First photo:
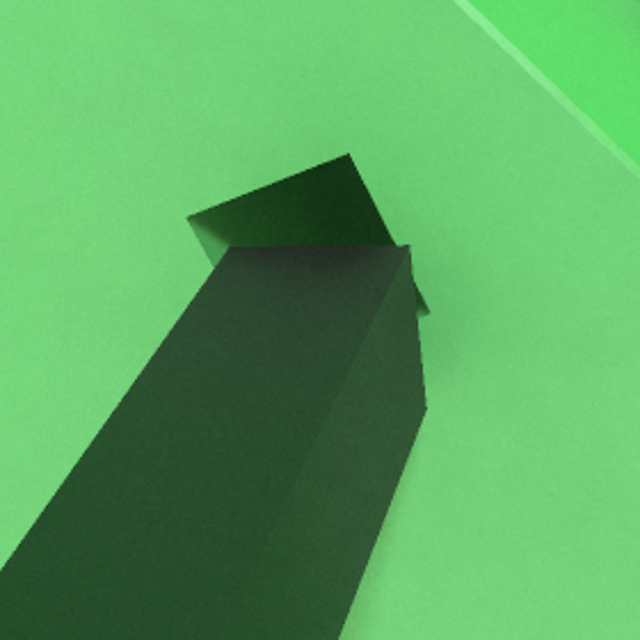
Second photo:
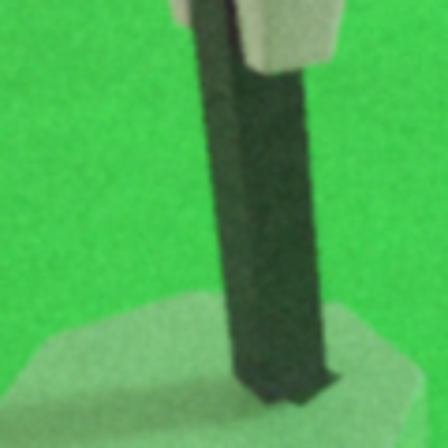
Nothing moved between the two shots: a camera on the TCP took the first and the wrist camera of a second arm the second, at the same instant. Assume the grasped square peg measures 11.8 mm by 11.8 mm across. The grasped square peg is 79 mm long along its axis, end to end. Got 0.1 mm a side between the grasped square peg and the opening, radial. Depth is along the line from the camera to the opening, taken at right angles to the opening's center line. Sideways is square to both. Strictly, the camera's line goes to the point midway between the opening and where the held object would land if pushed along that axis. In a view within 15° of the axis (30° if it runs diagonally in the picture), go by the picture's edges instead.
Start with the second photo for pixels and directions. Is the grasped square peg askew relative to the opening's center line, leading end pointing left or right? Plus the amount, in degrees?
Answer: 0°
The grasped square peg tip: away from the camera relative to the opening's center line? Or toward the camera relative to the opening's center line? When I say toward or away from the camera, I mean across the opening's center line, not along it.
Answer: Toward
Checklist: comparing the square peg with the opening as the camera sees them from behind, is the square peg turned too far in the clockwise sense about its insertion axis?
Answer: Yes
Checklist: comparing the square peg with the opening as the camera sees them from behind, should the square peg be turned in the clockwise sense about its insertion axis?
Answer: No
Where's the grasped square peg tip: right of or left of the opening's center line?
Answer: Left
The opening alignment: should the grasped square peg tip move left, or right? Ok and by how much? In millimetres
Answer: Right, 2.6 mm
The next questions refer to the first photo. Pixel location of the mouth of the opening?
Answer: [309, 266]
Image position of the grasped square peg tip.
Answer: [330, 329]
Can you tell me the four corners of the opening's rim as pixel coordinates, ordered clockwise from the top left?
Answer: [185, 217], [349, 153], [431, 313], [272, 373]
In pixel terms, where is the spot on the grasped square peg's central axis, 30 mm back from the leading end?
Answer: [222, 533]
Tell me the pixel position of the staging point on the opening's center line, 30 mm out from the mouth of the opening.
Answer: [197, 455]
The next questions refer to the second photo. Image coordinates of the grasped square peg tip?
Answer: [280, 379]
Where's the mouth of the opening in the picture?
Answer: [296, 381]
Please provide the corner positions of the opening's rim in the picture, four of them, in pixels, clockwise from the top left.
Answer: [246, 387], [291, 355], [346, 375], [301, 407]
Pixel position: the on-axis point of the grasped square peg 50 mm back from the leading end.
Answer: [251, 89]
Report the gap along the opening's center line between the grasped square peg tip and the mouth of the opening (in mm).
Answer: 2.3 mm
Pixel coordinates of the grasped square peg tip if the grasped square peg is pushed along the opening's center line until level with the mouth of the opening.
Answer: [281, 391]
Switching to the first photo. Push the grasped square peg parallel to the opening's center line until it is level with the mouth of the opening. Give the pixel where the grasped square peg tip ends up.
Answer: [336, 317]
